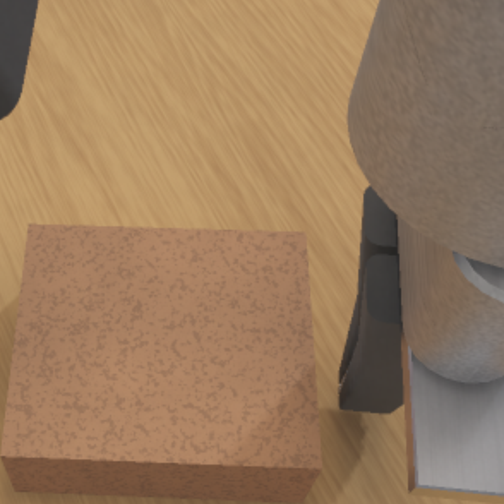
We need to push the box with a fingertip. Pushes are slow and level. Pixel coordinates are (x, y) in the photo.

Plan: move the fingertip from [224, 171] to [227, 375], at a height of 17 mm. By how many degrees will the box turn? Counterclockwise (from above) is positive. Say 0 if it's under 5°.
-28
